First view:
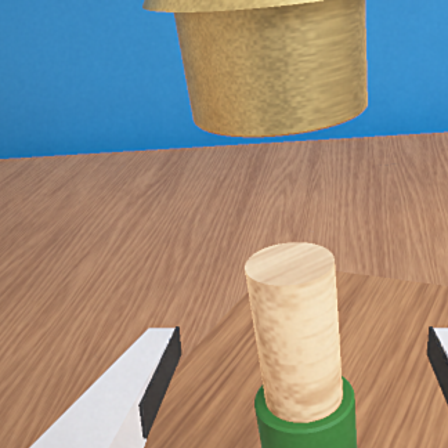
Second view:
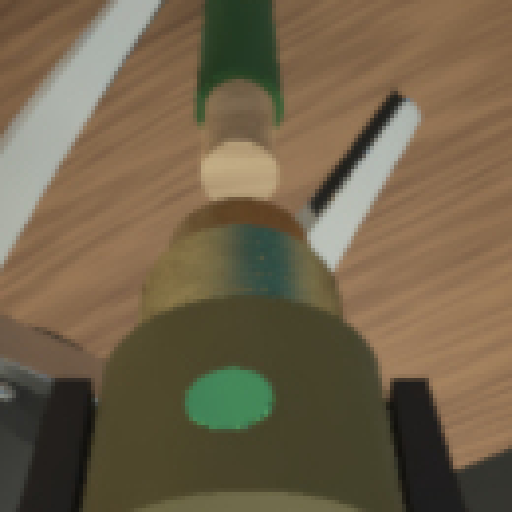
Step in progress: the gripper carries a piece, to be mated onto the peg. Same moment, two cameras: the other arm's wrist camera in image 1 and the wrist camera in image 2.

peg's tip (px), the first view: (289, 262)
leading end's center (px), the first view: (280, 110)
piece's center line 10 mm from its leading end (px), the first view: (273, 42)
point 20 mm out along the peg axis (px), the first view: (278, 158)
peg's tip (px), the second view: (239, 175)
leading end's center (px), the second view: (240, 257)
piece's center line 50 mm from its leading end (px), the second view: (241, 445)
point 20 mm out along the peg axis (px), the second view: (239, 224)
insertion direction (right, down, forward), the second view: [0.00, -0.65, 0.76]
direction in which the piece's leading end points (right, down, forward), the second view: [0.00, -0.65, 0.76]
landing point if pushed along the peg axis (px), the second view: (239, 184)
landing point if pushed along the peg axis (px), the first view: (296, 266)
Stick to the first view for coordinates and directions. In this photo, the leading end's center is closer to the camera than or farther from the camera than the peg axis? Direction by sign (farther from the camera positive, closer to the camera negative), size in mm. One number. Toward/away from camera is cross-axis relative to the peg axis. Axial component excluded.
-1.8
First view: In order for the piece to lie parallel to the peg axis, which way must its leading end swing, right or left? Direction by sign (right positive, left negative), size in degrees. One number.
0
